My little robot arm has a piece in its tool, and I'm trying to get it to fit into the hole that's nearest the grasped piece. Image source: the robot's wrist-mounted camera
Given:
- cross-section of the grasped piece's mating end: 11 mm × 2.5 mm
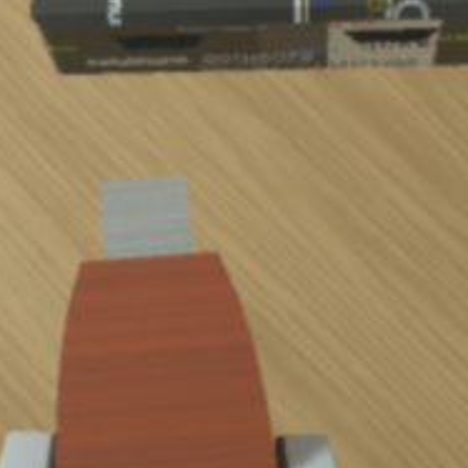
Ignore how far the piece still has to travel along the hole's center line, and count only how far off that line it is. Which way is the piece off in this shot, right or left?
It's off to the left.

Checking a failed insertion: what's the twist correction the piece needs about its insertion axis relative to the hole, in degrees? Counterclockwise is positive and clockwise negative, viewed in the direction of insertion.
6.5°

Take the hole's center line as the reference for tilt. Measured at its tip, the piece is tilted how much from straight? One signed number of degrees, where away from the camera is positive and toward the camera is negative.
-1.9°

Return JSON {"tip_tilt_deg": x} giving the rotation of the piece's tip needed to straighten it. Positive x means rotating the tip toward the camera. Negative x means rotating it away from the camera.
{"tip_tilt_deg": -1.9}

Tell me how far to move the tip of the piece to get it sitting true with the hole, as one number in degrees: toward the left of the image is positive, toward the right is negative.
-6.4°
